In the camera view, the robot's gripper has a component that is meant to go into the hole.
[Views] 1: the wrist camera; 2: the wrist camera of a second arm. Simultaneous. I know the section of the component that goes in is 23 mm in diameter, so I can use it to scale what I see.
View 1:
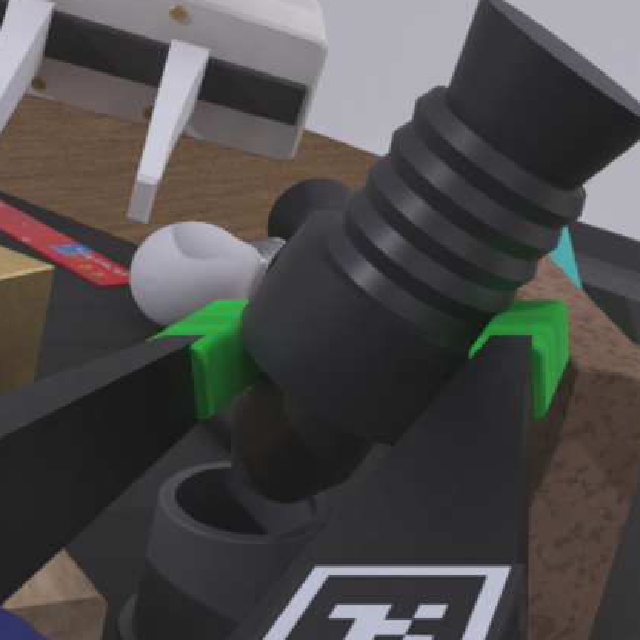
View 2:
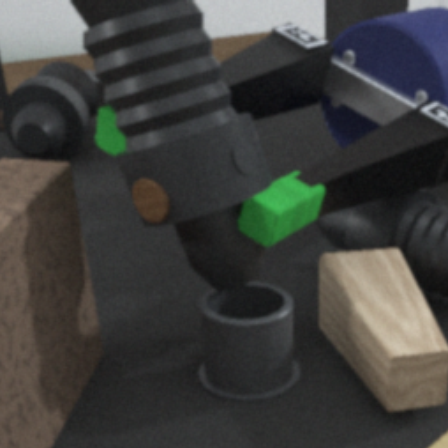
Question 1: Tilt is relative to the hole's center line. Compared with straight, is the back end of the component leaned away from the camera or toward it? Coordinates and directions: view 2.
Away from the camera
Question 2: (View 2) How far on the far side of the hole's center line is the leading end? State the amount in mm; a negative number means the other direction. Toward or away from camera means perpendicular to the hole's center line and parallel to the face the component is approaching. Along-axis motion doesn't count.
1.8
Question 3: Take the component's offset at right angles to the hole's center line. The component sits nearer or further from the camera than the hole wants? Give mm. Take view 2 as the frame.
Further, 1.8 mm.
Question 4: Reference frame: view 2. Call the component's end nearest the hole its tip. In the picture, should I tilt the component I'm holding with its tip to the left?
Yes
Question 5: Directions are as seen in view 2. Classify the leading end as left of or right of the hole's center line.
Left
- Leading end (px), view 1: (270, 474)
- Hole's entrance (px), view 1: (248, 499)
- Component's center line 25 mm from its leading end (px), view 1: (349, 365)
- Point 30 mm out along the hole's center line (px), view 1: (285, 342)
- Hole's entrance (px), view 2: (246, 301)
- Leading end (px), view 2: (237, 281)
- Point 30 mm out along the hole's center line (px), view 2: (240, 205)
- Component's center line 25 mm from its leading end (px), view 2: (207, 199)
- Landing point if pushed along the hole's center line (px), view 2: (238, 298)
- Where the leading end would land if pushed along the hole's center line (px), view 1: (262, 504)
